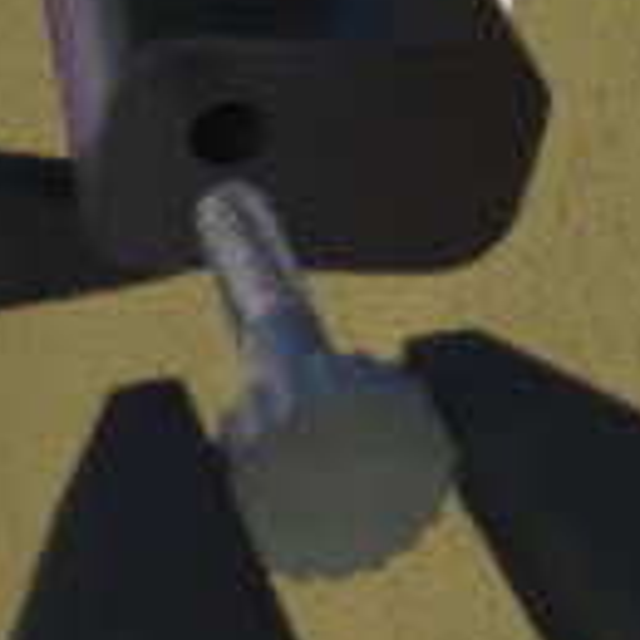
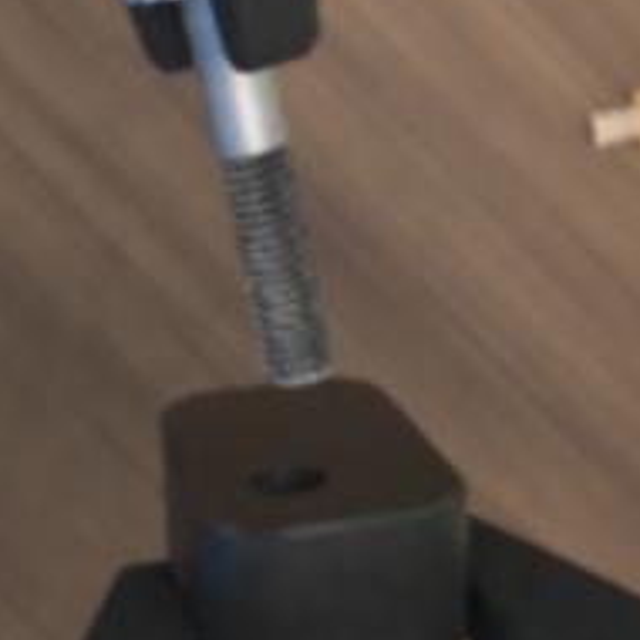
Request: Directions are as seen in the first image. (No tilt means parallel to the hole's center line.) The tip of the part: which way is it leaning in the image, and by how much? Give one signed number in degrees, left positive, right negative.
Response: 2.5°
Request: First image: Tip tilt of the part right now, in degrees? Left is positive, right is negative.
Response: +2.5°
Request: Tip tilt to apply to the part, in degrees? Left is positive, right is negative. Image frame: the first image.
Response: -2.5°
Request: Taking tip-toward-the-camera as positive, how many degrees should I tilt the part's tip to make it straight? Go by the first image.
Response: 9.1 degrees
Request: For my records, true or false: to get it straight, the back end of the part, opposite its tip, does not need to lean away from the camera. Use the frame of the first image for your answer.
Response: False
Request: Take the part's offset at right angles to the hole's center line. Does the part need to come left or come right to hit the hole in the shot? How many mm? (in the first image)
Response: Right, 1.1 mm
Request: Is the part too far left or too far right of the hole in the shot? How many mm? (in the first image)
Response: Left, 1.1 mm
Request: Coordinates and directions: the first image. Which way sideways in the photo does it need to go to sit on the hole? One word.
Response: right
